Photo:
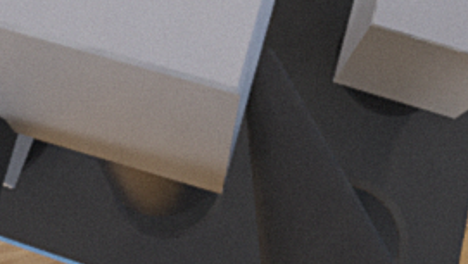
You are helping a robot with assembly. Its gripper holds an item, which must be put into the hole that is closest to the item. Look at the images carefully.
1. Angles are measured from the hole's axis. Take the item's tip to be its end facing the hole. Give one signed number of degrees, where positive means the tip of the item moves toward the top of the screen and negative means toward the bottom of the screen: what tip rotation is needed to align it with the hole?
4
